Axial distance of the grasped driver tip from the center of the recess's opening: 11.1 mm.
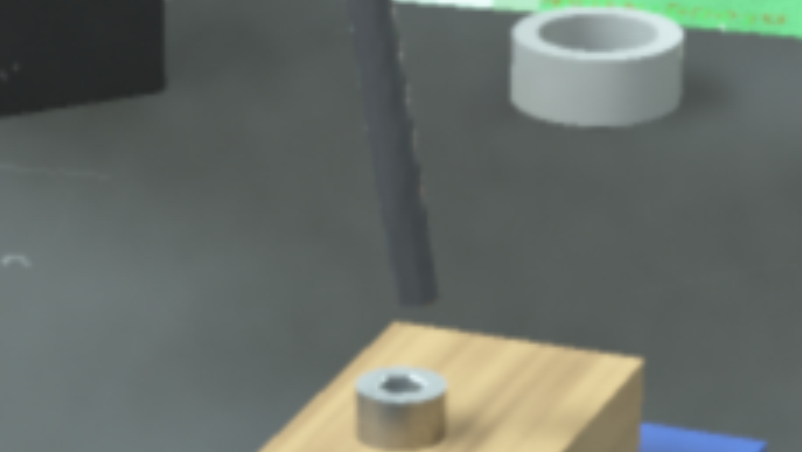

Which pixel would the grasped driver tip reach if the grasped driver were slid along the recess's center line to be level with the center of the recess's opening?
(416, 387)
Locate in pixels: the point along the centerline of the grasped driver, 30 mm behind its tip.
(379, 62)
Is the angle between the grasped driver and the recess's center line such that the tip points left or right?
Right
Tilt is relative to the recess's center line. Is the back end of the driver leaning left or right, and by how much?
Left, 9°
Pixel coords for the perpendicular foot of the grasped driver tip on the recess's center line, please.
(402, 299)
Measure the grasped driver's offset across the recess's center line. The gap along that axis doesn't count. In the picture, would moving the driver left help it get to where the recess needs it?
Yes
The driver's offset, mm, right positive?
1.9 mm
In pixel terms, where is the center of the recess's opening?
(401, 384)
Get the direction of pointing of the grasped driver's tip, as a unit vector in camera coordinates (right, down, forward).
[0.17, 0.90, 0.41]
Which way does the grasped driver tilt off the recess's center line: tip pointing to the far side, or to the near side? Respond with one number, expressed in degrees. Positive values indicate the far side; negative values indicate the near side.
-4
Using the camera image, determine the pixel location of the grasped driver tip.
(417, 302)
